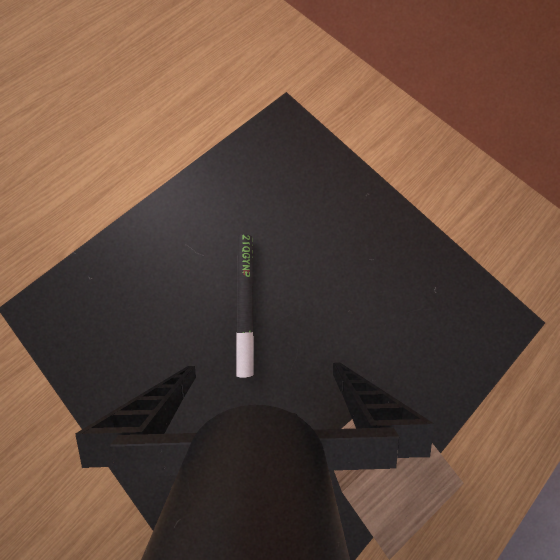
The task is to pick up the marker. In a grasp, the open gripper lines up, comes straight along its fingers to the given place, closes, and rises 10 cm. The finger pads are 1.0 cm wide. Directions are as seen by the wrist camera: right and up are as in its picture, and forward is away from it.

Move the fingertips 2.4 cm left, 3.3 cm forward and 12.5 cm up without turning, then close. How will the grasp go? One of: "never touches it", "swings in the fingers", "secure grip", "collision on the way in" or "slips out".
never touches it

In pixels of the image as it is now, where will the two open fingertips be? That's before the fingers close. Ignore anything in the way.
(184, 225) and (299, 224)
